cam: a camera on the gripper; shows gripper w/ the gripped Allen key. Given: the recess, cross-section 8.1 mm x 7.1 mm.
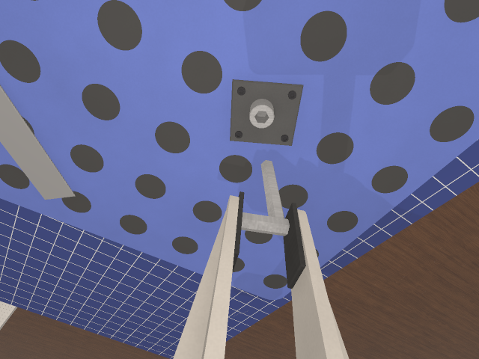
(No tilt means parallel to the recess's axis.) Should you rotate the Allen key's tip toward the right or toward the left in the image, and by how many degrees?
Toward the right, 4.6°
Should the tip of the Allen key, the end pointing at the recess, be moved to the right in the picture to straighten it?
Yes
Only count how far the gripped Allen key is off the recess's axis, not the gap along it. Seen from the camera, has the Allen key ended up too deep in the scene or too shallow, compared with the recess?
Too deep
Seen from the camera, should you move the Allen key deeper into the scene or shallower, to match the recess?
Shallower
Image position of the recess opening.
(261, 117)
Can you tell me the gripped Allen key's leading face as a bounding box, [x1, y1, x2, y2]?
[261, 160, 272, 169]
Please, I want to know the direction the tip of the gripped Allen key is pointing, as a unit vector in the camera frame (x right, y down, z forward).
[-0.01, -0.58, 0.81]
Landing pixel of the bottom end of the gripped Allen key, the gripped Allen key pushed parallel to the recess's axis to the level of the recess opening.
(266, 157)
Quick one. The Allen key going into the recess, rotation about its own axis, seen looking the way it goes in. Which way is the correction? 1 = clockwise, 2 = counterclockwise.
2
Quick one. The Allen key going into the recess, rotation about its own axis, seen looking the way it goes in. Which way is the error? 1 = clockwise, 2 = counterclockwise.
1
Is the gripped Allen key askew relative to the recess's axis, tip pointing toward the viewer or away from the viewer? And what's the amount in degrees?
toward, 0.4°
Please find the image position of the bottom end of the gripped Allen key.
(267, 164)
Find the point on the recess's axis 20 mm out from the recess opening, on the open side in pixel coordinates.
(261, 133)
